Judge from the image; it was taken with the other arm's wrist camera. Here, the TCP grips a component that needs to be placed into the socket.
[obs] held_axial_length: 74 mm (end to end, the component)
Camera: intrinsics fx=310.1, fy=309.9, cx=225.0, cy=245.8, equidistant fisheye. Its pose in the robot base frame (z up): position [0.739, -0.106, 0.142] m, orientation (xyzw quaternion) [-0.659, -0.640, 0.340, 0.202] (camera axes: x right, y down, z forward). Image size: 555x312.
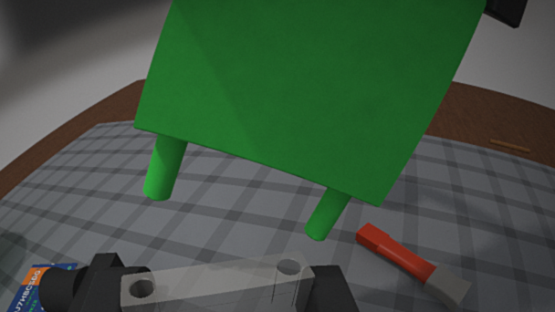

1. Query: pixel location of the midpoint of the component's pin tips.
(242, 216)

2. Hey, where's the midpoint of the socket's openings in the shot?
(217, 277)

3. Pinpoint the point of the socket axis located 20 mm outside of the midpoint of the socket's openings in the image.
(216, 213)

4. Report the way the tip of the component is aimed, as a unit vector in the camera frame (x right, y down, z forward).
[-0.35, 0.75, 0.56]

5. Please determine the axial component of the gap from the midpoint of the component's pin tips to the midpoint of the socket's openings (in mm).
18.3 mm

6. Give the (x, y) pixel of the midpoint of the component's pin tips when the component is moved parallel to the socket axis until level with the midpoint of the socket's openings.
(239, 273)

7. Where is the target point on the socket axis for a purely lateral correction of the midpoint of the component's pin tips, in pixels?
(216, 219)

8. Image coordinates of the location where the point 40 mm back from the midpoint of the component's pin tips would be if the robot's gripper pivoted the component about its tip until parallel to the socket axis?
(247, 33)

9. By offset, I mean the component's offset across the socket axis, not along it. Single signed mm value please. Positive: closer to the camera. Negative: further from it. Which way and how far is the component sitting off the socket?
-1.6

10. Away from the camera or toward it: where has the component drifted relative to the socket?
Away from it

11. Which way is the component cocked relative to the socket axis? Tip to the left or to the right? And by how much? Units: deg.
Left, 20.2°

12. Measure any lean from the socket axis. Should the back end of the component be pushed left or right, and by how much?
Left, 20.2°

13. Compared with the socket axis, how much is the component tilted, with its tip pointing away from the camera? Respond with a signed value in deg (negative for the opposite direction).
-2.6

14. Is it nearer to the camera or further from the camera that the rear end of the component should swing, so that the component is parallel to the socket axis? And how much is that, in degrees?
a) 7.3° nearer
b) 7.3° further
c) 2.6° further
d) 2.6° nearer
d

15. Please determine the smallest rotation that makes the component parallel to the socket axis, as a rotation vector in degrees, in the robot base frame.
[20, 4, 1]

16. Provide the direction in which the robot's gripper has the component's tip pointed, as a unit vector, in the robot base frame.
[0.15, -0.51, -0.85]

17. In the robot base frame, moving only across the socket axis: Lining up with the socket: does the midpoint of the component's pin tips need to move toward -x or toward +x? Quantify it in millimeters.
+x, 1.8 mm

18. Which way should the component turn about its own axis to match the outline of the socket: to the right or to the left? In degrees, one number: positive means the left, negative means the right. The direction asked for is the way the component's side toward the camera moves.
-5.3
